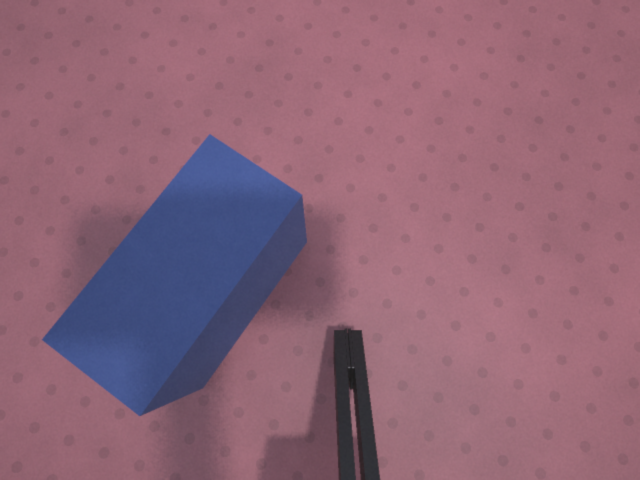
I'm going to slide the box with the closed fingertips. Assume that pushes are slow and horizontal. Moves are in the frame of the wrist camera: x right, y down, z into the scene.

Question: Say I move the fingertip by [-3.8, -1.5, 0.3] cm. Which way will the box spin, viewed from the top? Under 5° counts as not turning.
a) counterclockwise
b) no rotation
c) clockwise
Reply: b

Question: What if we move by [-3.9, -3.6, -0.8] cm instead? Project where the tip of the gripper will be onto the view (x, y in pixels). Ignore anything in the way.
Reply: [222, 229]

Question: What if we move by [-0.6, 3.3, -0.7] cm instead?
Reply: [328, 450]
